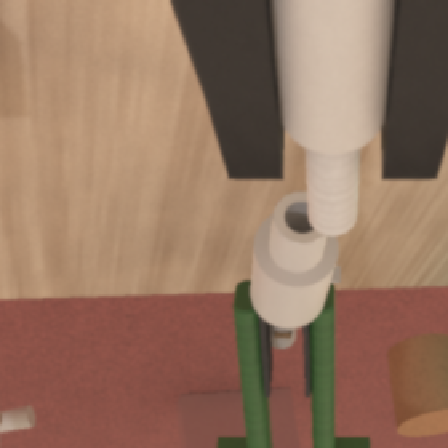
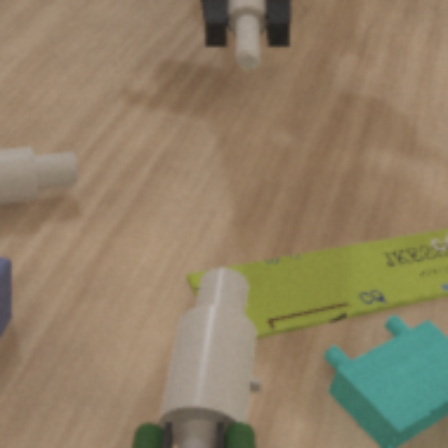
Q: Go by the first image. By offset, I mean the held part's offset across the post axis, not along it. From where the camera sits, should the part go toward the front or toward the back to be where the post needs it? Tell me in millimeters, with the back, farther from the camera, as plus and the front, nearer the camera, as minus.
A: -33 mm
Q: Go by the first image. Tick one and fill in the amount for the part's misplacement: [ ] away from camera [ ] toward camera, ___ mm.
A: Away from camera, 33 mm
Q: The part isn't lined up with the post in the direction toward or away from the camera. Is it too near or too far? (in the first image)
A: Too far
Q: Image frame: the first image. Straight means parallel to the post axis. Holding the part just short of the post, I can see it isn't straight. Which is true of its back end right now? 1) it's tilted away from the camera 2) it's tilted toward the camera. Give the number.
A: 1
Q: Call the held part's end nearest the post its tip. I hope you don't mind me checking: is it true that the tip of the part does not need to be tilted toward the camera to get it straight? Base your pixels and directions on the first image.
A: Yes
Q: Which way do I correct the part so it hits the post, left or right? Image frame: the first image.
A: right
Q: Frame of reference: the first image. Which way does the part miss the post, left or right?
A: left
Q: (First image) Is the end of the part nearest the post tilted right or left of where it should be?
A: right
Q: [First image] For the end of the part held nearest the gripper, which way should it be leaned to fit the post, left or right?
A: right
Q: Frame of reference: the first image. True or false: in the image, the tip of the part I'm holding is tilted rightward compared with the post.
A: True
